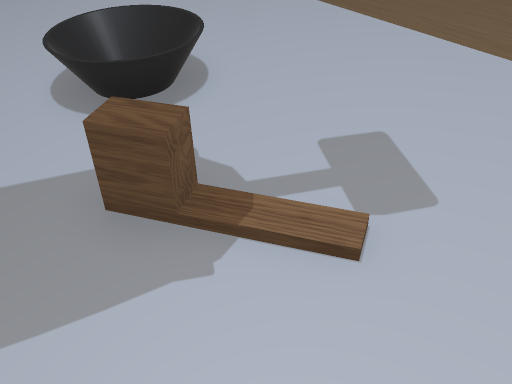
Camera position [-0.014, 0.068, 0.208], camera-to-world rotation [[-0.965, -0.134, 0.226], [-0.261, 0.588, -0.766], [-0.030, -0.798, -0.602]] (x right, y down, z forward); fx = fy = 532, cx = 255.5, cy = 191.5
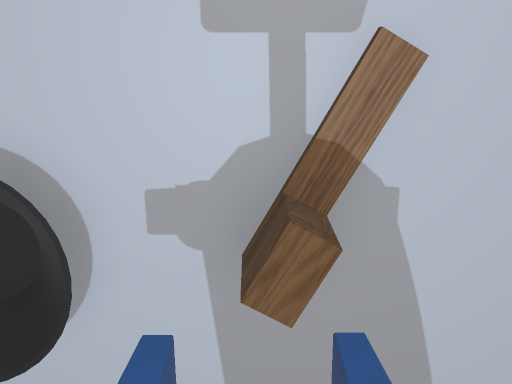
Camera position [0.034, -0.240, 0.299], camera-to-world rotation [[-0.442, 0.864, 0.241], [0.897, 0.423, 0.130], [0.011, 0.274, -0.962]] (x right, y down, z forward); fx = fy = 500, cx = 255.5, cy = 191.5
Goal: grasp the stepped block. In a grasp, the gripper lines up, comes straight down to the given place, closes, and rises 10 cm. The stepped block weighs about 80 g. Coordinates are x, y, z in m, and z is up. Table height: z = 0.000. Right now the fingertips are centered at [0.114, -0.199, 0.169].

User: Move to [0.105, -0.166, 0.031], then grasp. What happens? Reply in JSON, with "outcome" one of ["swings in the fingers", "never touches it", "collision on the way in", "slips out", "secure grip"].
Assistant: {"outcome": "collision on the way in"}

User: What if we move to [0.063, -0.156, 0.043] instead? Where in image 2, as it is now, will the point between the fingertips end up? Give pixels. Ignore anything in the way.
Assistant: [367, 174]
